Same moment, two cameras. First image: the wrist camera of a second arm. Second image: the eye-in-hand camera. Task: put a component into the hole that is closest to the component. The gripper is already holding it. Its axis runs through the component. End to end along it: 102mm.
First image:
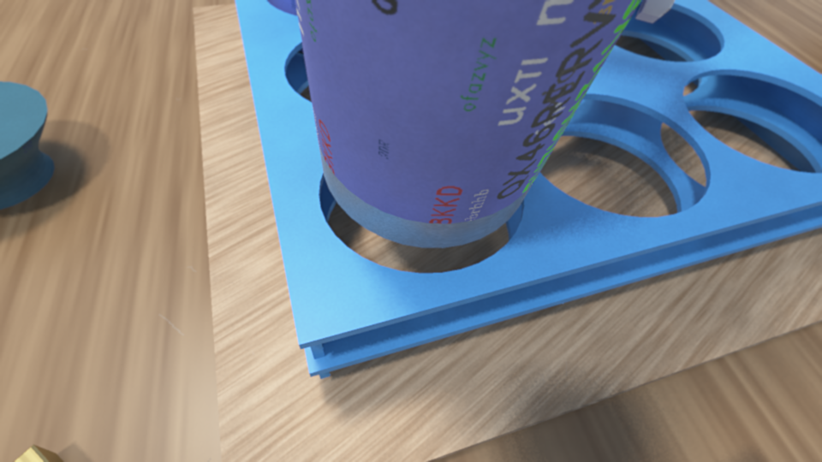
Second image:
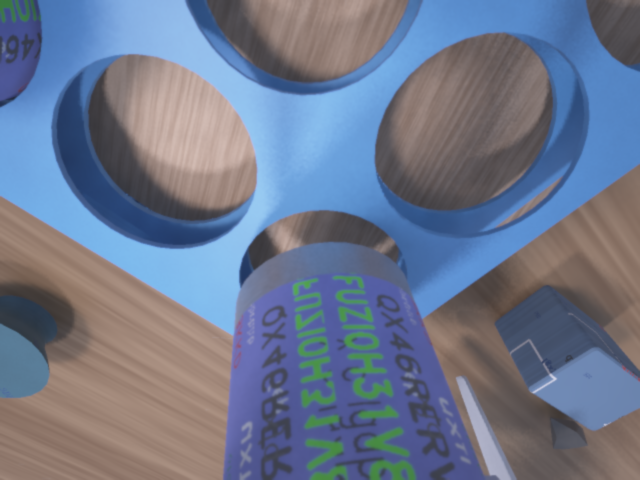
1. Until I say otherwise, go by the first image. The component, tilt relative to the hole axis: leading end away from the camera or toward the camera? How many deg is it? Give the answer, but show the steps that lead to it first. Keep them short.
If it were straight, the component would be seen about 48° from end-on
It's seen about 37° from end-on
Its back end leans 48 - 37 = 11° toward the camera, so its leading end points away from the camera
Answer: Away, 11°
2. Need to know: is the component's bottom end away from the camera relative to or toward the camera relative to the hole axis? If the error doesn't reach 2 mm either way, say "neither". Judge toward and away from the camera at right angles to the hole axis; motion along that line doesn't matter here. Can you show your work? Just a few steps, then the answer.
The first image: leading end at (426, 157), hole at (422, 187)
The second image: leading end at (323, 304), hole at (323, 285)
Let g be the gap along the axis, d the offset away from the first image's camera, and s the offset to the right in the first image
s ≈ 0.4 mm
In the first image it looks 8.7 mm out along the axis: 0.7 g + 0.72 d = 8.7
In the second image it looks 6.7 mm out along the axis: 0.61 g - 0.71 d - 0.33 s = 6.7
Solving: g = 11.9 mm, d = 0.6 mm
Answer: neither
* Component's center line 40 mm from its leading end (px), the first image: (447, 44)
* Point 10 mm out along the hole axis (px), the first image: (424, 163)
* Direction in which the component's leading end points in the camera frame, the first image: [-0.08, 0.46, 0.88]
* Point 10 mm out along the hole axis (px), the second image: (322, 302)
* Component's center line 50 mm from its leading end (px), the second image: (346, 453)
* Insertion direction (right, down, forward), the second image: [0.01, -0.52, 0.85]
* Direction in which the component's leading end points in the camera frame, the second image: [-0.11, -0.63, 0.77]
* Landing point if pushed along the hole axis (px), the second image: (323, 283)
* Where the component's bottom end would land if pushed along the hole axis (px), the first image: (423, 186)
